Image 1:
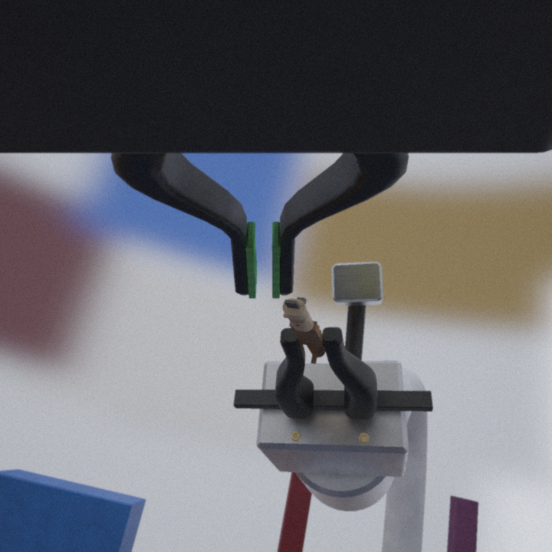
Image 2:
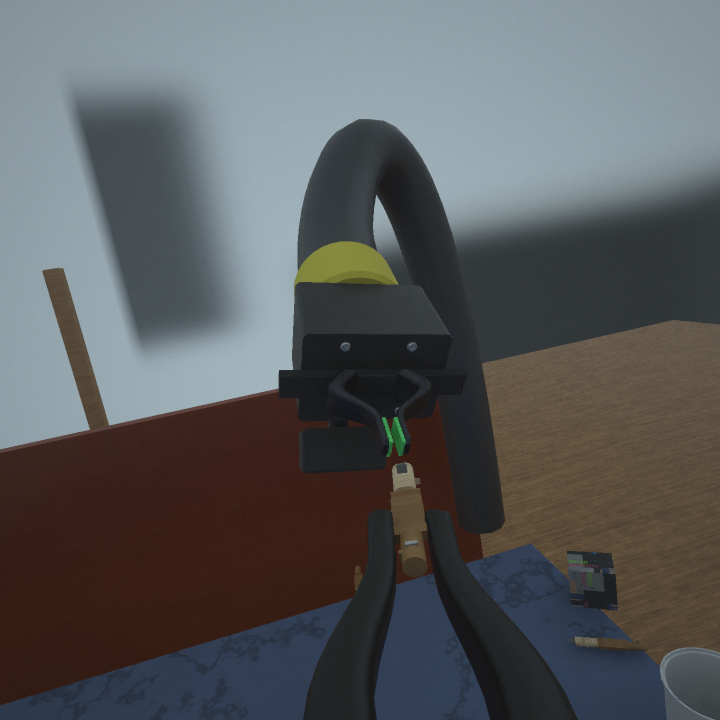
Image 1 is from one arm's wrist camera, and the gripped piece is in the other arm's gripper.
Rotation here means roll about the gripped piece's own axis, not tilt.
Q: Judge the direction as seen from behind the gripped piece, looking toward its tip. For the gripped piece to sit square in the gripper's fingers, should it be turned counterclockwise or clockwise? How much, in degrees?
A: Clockwise, 10 deg
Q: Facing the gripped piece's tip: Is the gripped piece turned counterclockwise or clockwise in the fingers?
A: Clockwise
